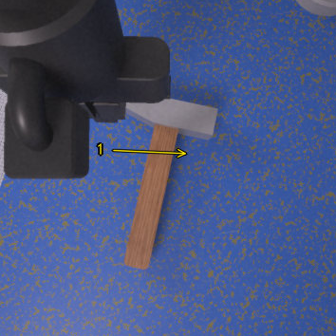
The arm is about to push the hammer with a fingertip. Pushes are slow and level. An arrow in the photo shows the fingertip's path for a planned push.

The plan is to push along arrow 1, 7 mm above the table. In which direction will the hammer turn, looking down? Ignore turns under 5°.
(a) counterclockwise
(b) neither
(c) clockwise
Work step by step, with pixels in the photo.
The push goes from (113, 150) to (185, 153).
In the photo, it goes mostly right.
The center of mass is at (171, 122).
The push's line passes below the center of mass.
Pushing right, below the center of mass, turns it counterclockwise.
Answer: a
